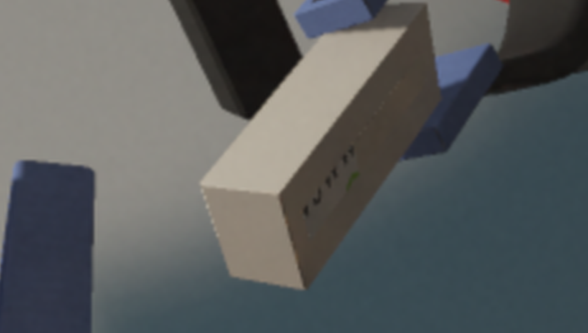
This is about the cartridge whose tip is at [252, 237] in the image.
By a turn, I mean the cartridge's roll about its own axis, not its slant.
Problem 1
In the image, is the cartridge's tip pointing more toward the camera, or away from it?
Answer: toward
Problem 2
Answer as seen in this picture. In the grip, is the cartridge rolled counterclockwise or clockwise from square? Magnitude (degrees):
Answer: 17° clockwise
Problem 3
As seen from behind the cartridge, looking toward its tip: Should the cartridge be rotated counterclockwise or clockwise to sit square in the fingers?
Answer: clockwise
